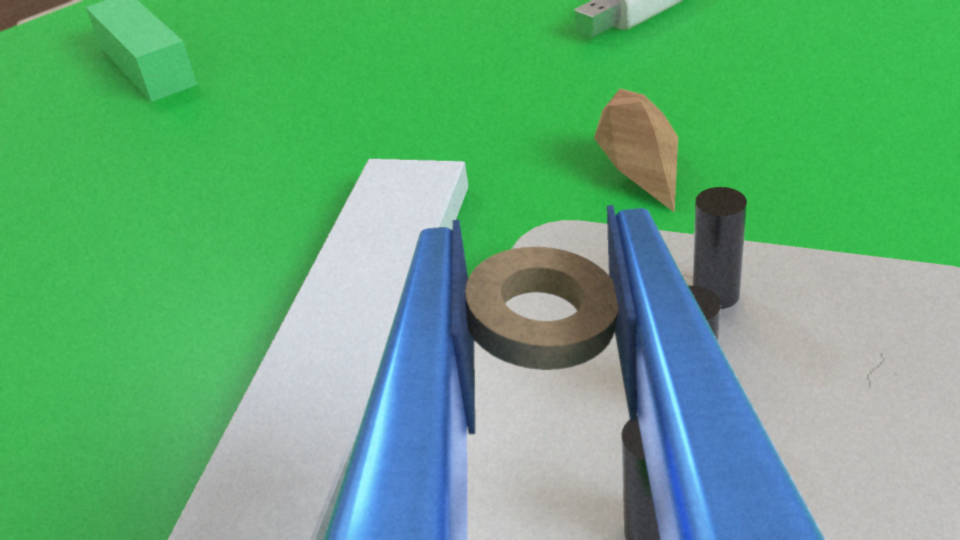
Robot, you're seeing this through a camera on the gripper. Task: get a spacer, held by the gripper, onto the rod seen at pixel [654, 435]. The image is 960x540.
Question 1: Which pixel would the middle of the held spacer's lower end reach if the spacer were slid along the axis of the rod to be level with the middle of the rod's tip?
[551, 444]
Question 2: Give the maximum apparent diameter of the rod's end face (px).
66 px
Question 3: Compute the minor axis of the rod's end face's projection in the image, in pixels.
49 px
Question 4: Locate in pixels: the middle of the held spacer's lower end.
[539, 318]
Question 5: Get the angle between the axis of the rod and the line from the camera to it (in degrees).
41 deg
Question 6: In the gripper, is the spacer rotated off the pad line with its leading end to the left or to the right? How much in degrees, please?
Left, 8 deg
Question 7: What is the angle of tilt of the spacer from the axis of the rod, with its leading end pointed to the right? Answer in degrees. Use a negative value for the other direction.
-8
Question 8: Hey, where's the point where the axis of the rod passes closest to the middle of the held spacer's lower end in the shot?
[654, 307]
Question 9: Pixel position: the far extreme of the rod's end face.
[651, 411]
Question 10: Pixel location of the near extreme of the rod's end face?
[656, 461]
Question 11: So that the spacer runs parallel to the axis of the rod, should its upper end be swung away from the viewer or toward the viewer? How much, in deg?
Toward, 1 deg
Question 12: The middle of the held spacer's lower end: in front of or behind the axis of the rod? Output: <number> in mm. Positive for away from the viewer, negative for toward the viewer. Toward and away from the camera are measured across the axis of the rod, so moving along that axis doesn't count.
-1.1
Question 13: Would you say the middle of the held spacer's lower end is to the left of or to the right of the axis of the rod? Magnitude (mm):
Left, 14.0 mm
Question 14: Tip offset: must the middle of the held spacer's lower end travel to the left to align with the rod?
No
